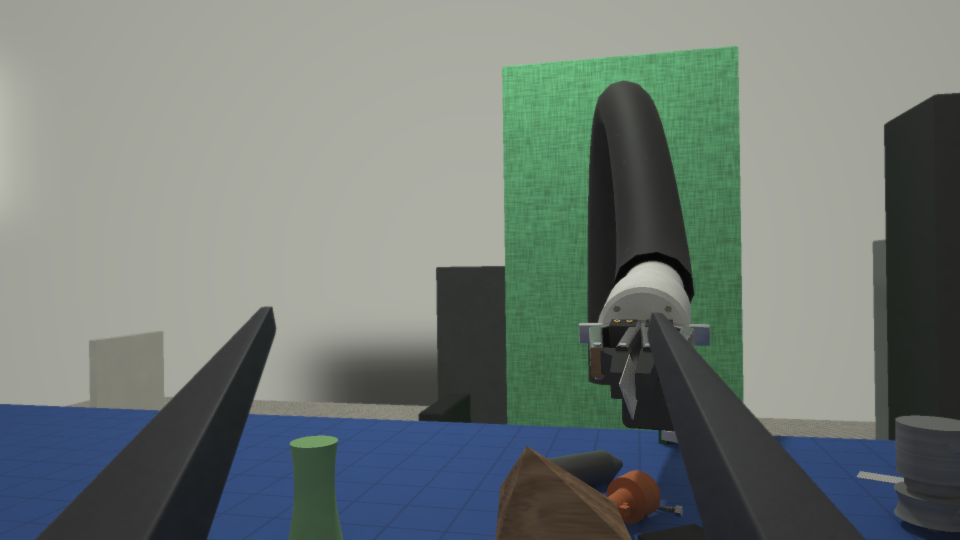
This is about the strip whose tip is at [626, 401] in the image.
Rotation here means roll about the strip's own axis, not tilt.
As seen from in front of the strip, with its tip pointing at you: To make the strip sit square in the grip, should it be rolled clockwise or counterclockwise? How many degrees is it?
18 degrees clockwise
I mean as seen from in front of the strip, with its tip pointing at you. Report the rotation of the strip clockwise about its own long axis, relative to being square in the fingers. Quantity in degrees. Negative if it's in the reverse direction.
-18
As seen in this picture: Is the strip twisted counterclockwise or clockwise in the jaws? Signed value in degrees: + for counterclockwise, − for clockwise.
+18
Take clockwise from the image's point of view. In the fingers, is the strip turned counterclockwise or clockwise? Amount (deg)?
18 degrees counterclockwise
